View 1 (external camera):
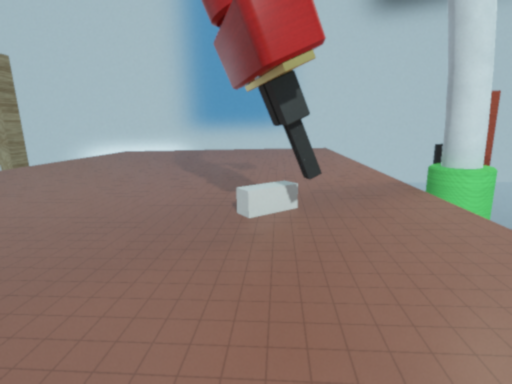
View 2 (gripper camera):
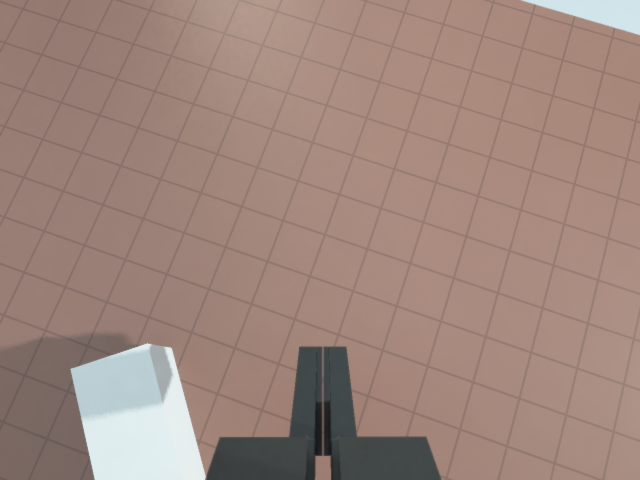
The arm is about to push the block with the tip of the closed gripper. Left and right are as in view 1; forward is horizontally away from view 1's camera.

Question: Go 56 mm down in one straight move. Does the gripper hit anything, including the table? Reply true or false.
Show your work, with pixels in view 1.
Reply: Path of the gripper's tip: (312, 175) to (311, 235)
Height above the table: 44 mm to -13 mm
After 42 mm, a finger hits the table at (306, 223).
Answer: true
